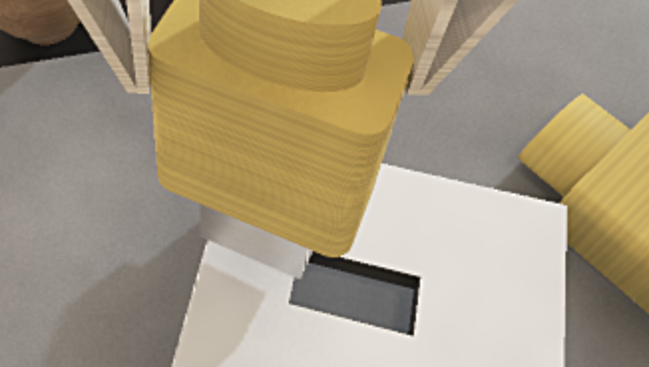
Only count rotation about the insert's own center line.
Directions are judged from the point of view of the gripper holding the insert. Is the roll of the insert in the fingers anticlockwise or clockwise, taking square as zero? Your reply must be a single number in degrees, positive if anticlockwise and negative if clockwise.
-25
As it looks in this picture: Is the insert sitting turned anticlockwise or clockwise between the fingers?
Clockwise
